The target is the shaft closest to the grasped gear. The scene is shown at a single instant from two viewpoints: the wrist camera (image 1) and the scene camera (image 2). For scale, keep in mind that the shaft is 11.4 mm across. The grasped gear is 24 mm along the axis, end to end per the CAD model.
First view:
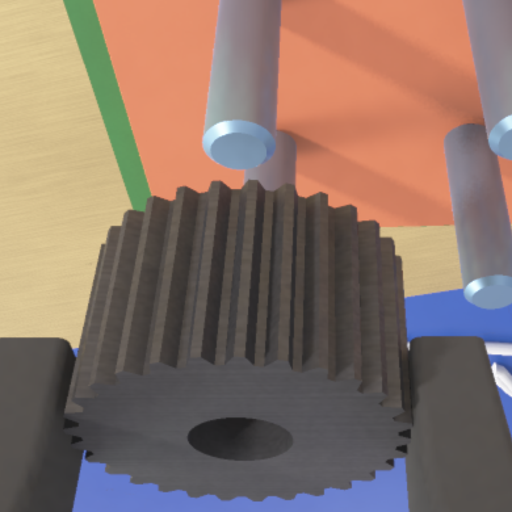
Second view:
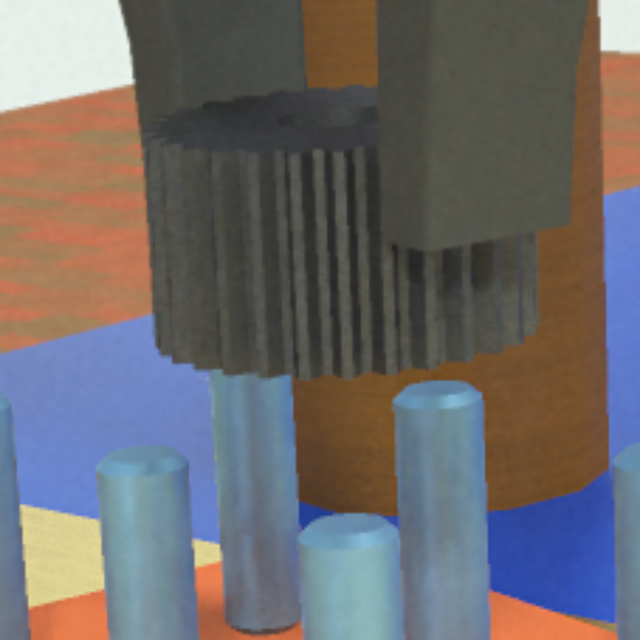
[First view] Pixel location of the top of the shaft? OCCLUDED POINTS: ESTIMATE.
(238, 151)

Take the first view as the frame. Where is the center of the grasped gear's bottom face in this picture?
(252, 275)

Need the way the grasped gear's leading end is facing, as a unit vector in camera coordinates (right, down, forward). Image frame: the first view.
[0.00, -0.74, 0.67]

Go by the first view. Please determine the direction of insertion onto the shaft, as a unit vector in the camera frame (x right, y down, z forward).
[-0.01, -0.74, 0.67]

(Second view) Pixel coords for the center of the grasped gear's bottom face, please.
(345, 332)

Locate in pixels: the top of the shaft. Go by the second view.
(347, 524)

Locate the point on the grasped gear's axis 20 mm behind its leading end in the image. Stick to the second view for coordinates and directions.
(338, 152)

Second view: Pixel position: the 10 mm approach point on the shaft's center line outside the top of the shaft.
(343, 437)

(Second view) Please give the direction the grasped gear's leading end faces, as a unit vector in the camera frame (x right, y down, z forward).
[0.08, 0.93, 0.35]

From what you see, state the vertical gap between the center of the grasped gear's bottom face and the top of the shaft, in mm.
20.9 mm

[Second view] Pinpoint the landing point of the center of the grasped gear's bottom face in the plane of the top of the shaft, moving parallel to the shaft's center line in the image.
(354, 513)

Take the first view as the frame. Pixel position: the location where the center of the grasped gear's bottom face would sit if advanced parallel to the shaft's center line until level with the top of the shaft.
(259, 163)

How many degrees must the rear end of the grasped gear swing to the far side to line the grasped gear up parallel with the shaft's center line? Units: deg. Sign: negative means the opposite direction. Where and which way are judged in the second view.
1

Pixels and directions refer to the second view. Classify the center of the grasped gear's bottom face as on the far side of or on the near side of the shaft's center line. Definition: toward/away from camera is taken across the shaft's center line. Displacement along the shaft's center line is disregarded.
Far side

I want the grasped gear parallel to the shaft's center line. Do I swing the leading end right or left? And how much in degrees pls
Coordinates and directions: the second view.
0 deg

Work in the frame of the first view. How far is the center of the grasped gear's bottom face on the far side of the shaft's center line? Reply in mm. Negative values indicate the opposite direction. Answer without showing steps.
2.5

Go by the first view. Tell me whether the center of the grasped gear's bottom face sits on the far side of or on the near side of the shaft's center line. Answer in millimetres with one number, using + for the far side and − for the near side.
2.5
